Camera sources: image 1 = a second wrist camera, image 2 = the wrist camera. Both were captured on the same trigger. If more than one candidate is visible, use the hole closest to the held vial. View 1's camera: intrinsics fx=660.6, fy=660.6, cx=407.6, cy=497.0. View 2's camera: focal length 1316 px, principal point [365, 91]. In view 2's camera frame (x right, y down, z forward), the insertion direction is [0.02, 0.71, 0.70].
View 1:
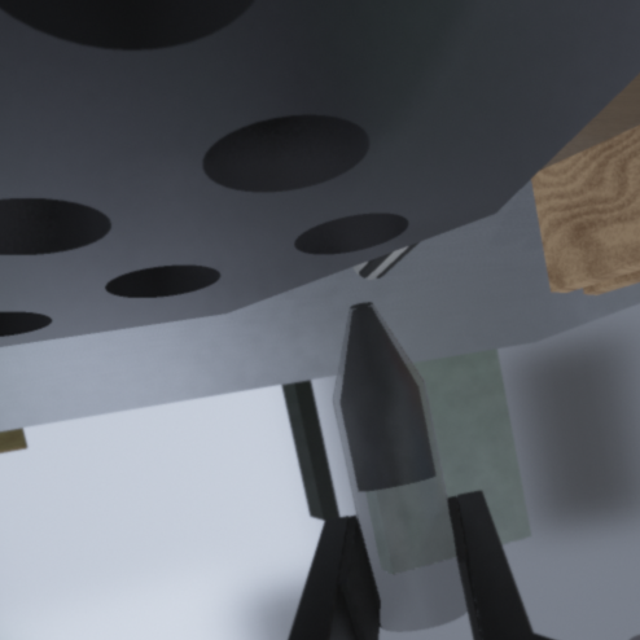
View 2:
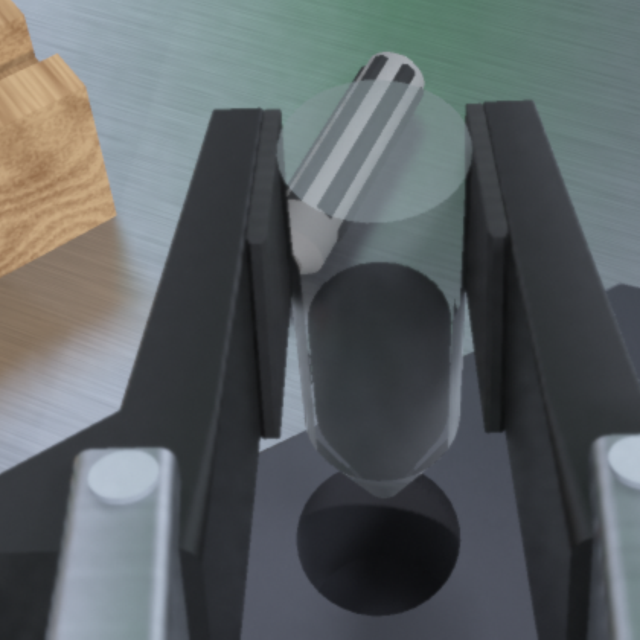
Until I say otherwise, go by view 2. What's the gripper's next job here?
It's lined up and straight, so slide it straight in.
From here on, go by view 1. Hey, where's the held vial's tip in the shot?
[361, 305]
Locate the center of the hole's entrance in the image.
[351, 235]
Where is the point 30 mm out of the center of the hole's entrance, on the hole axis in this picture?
[381, 383]
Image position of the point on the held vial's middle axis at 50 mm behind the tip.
[409, 541]
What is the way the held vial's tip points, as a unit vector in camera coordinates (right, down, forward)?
[-0.20, -0.98, -0.10]
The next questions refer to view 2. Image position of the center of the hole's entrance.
[378, 535]
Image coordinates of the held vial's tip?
[383, 481]
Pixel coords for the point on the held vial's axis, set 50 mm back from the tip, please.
[377, 249]
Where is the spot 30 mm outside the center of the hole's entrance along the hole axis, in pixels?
[374, 422]
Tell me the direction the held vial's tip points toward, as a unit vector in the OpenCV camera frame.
[0.02, 0.71, 0.70]
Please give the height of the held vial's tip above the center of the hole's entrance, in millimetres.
13.7 mm
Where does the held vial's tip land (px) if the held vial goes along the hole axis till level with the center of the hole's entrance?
[385, 530]
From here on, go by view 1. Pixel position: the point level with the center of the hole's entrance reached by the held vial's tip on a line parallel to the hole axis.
[347, 237]
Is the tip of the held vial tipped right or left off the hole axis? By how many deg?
0 degrees
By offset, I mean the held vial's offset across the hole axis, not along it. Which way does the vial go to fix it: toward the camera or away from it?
Toward the camera, 0.9 mm.
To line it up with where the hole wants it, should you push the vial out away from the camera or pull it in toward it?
Pull in
